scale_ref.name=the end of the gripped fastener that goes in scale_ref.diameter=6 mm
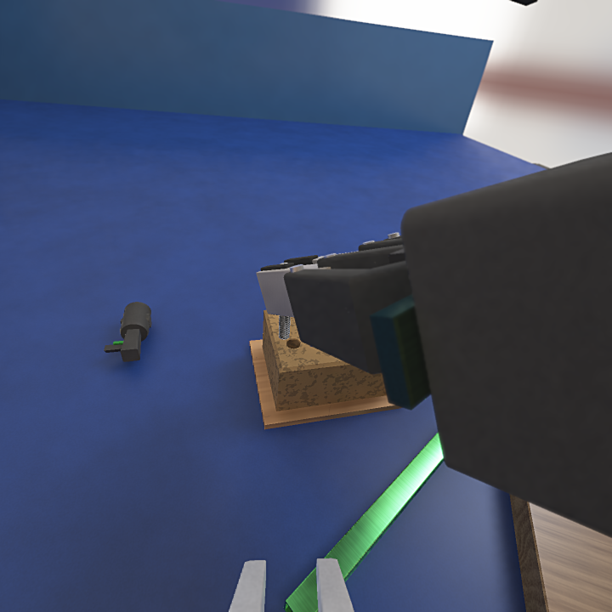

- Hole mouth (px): (293, 343)
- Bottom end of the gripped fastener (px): (284, 336)
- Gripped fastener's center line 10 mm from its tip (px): (284, 320)
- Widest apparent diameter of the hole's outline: 14 px
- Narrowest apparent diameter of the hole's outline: 9 px
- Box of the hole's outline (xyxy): [286, 338, 300, 348]
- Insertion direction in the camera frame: [-0.10, 0.80, 0.59]
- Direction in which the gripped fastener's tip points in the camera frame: [-0.06, 0.85, 0.53]
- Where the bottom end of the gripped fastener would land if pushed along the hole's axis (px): (283, 344)

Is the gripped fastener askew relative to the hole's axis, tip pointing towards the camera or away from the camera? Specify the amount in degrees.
Towards, 4 deg

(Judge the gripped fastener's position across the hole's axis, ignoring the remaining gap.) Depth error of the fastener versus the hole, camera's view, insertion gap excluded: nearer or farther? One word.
nearer

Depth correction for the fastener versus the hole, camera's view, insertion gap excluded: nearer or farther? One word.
farther
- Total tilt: 5 deg
